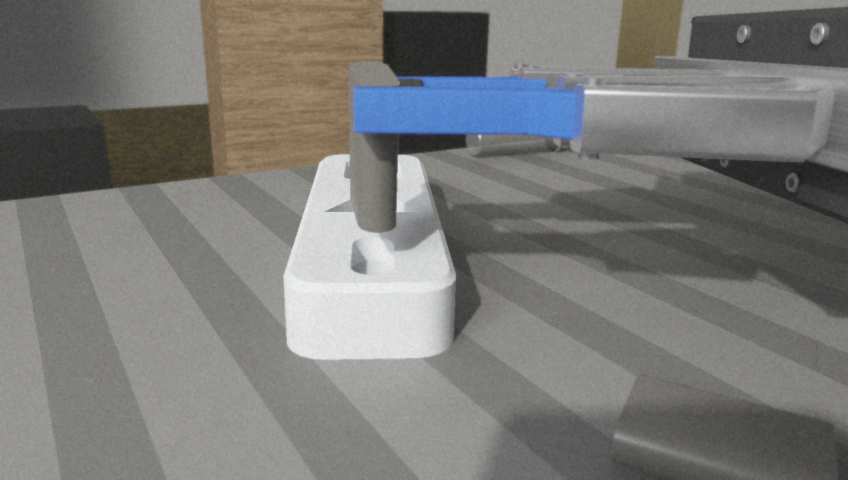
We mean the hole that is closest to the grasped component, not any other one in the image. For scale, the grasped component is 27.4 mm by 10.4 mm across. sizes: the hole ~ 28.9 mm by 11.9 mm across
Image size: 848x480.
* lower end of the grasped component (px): [372, 210]
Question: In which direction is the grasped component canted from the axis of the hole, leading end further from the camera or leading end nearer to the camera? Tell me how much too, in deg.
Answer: further, 8°
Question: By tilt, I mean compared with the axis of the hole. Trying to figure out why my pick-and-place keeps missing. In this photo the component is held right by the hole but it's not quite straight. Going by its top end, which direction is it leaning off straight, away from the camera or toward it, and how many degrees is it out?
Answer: Toward the camera, 8°
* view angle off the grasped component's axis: 65°
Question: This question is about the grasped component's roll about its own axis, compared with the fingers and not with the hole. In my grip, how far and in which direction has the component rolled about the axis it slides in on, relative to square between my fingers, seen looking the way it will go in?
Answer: 9° counterclockwise
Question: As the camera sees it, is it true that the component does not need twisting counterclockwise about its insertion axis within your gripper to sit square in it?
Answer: Yes
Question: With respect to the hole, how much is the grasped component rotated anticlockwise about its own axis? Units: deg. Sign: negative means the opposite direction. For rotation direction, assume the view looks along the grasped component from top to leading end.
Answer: 9
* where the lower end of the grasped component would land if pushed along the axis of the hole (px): [372, 251]
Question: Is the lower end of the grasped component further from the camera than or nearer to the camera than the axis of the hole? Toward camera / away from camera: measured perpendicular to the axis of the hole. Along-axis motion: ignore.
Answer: further
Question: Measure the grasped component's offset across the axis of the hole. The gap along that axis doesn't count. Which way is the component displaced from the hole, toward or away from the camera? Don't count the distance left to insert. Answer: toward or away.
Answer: away
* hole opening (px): [372, 254]
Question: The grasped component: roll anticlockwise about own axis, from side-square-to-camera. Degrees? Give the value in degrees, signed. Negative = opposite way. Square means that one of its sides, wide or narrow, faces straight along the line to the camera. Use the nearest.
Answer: 9
